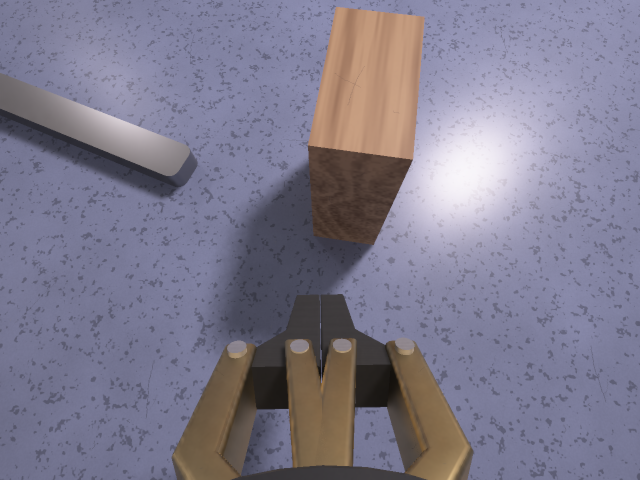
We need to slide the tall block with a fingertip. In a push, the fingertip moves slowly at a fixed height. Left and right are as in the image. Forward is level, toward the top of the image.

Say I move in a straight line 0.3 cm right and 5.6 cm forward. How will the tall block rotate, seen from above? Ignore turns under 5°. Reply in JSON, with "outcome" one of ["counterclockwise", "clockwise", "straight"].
{"outcome": "clockwise"}

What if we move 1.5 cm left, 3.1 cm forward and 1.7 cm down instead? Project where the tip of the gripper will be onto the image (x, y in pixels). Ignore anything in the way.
[284, 241]

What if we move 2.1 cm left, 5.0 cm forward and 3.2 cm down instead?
[275, 213]
